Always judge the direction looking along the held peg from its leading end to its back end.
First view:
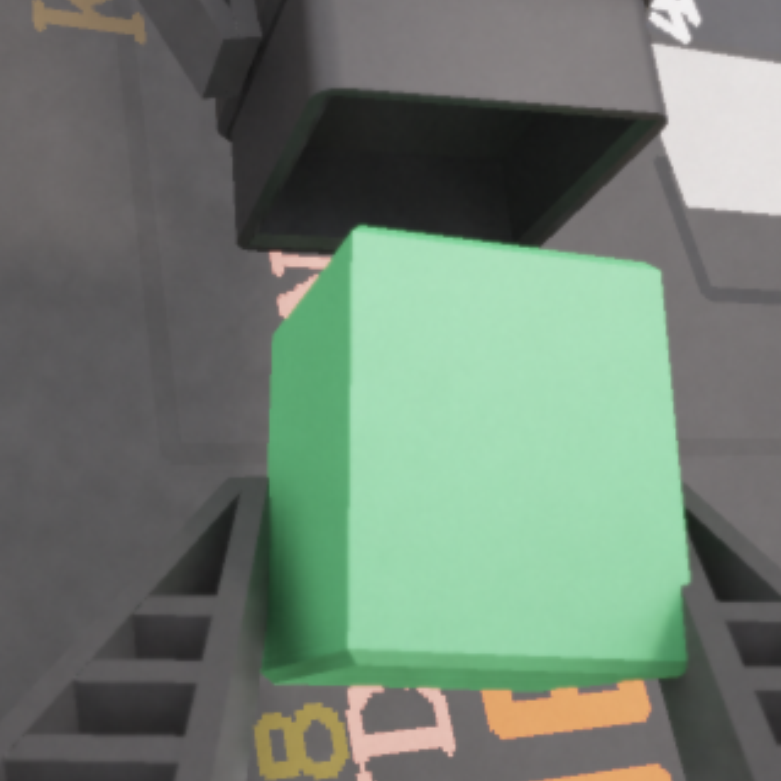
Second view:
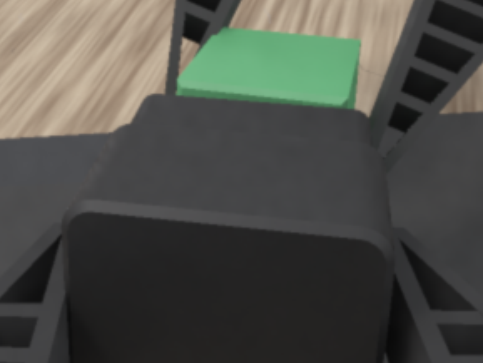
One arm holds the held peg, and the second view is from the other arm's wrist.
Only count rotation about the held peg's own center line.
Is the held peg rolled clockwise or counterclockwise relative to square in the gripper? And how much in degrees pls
19 degrees counterclockwise
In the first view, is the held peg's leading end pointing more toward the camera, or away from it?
away
